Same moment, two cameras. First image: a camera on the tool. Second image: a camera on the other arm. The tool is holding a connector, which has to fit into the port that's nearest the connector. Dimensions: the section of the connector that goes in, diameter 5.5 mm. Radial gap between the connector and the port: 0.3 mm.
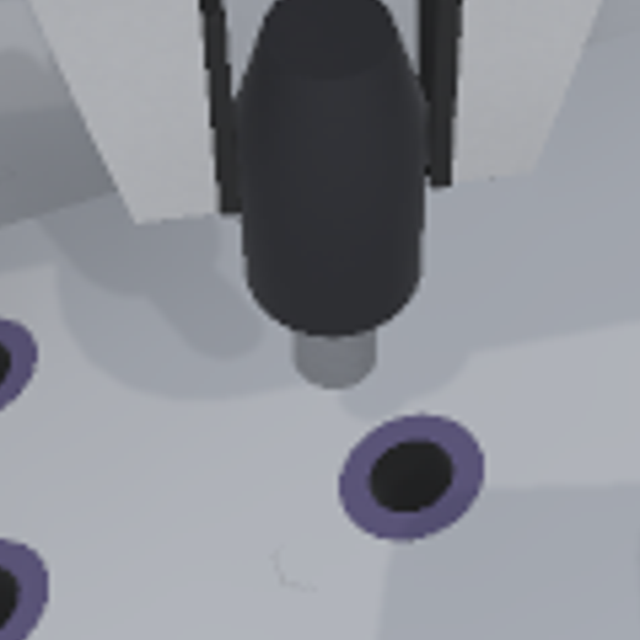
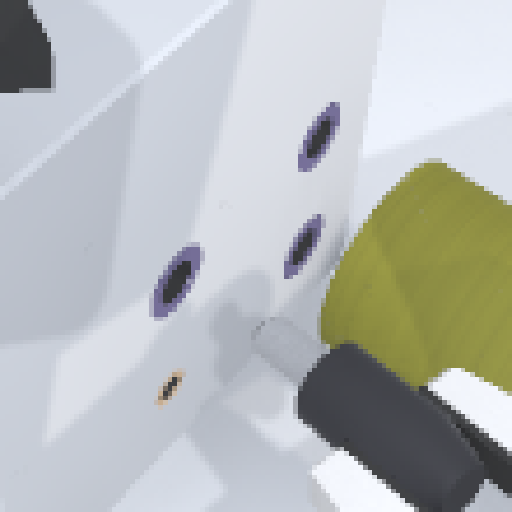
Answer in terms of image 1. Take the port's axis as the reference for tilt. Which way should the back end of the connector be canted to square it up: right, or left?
It should be canted left.
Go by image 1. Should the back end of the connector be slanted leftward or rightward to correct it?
It should be slanted leftward.
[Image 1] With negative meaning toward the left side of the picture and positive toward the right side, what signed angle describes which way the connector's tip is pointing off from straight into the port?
-12°
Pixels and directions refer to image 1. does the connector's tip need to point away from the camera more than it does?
no
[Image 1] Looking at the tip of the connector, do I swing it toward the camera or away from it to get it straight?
Toward
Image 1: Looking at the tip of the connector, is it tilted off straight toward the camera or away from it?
Away
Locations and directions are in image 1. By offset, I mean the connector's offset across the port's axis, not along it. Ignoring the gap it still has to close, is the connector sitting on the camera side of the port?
No
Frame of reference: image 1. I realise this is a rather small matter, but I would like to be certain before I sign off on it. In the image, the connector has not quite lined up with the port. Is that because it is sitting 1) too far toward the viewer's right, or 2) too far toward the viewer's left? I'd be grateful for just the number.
2
